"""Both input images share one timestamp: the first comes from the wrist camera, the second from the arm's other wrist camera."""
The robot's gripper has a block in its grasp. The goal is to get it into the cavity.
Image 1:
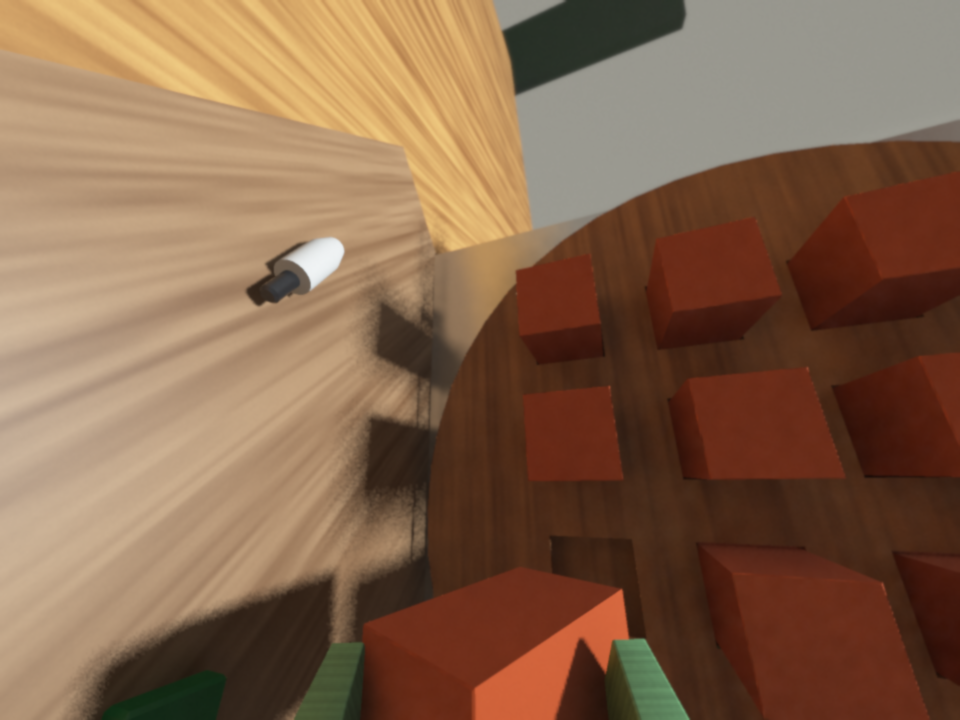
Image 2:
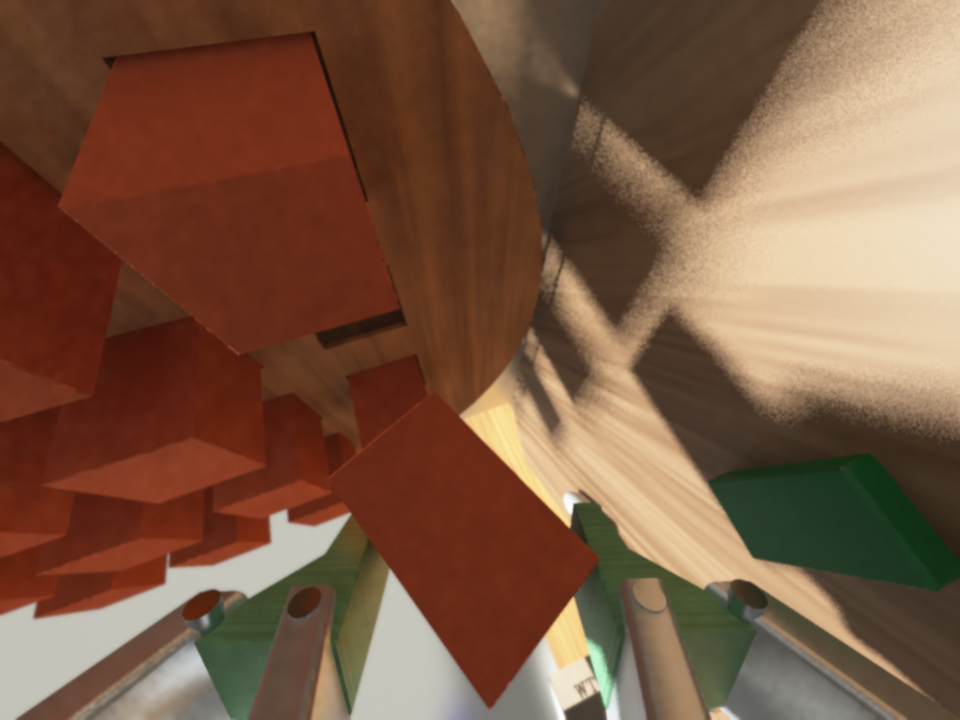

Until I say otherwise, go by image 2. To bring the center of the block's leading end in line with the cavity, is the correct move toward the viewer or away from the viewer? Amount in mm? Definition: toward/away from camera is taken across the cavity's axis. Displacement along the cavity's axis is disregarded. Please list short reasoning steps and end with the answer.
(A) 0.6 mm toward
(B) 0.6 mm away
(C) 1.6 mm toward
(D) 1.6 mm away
Image 2: tip at (397, 449), cavity at (353, 311)
Image 1: tip at (572, 645), cavity at (594, 583)
Let g be the gap along the axis, d the offset away from image 2's camera, and s the offset to the right in image 2
s ≈ 2.6 mm
In image 2 it looks 34.3 mm out along the axis: 0.75 g + 0.66 d - 0.01 s = 34.3
In image 1 it looks 13.4 mm out along the axis: 0.27 g - 0.95 d + 0.13 s = 13.4
Solving: g = 46.3 mm, d = -0.6 mm
Answer: B
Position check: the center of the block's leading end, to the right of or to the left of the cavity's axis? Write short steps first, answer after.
Tip at (397, 449), cavity at (353, 311)
Gap along the axis ≈ 46.4 mm
Pushed straight in, it lands at (361, 308)
Its miss has a component of 8.8 px to the right
Scale that way ≈ 3.42 px/mm
Offset = 8.8 / 3.42 = 2.6 mm
Answer: right
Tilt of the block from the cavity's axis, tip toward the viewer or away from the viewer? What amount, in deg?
5 degrees away
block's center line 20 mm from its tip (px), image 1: (518, 686)
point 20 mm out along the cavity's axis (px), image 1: (590, 603)
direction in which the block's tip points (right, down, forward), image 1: [0.69, 0.21, 0.69]
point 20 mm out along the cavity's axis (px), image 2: (366, 364)
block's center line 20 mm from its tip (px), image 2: (452, 514)
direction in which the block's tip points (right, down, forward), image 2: [-0.70, -0.62, 0.37]
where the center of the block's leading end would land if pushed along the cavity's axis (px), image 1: (586, 583)
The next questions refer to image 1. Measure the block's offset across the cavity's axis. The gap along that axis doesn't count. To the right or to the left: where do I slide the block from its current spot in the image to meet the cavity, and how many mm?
To the right, 2.4 mm
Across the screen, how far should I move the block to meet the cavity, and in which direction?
2.4 mm to the right
